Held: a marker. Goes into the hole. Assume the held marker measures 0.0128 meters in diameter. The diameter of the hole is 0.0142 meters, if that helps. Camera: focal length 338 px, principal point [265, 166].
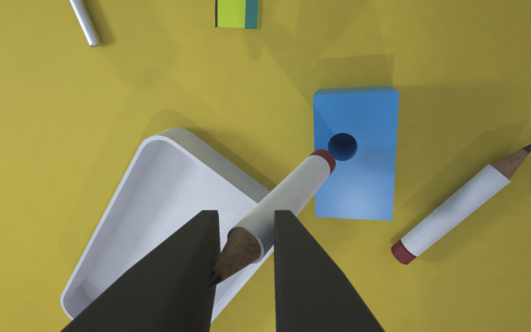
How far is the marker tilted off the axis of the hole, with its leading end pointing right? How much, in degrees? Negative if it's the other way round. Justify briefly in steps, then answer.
Leading end at [323, 161]
50 mm back along its center line: [275, 212]
If it were straight, that would be at [310, 206]
The difference has a component of 33.6 px left
At about 2.97 px/mm, that's 33.6 / 2.97 = 11.3 mm
Its tail end leans asin(11.3 / 50) = 13° that way, so its leading end points right
=> 13
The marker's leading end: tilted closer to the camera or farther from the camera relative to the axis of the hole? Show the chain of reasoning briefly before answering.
Leading end at [323, 161]
50 mm back along its center line: [275, 212]
If it were straight, that would be at [310, 206]
The difference has a component of 16.9 px farther from the camera
At about 2.67 px/mm, that's 16.9 / 2.67 = 6.3 mm
Its tail end leans asin(6.3 / 50) = 7° that way, so its leading end points closer to the camera
=> Closer
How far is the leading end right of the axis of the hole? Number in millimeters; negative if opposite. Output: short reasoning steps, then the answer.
Leading end at [323, 161], hole at [342, 147]
Gap along the axis ≈ 11.5 mm
Pushed straight in, it lands at [324, 154]
Its miss has a component of 15.6 px left
Scale that way ≈ 2.07 px/mm
Offset = 15.6 / 2.07 = 7.5 mm
=> -7.5
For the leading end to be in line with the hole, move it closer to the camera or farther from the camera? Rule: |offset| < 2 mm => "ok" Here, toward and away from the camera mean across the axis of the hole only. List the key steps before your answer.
Leading end at [323, 161], hole at [342, 147]
Gap along the axis ≈ 11.5 mm
Pushed straight in, it lands at [324, 154]
Its miss has a component of 10.8 px farther from the camera
Scale that way ≈ 1.97 px/mm
Offset = 10.8 / 1.97 = 5.5 mm
=> Closer
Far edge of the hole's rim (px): [339, 160]
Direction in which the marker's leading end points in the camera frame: [0.47, -0.37, 0.80]
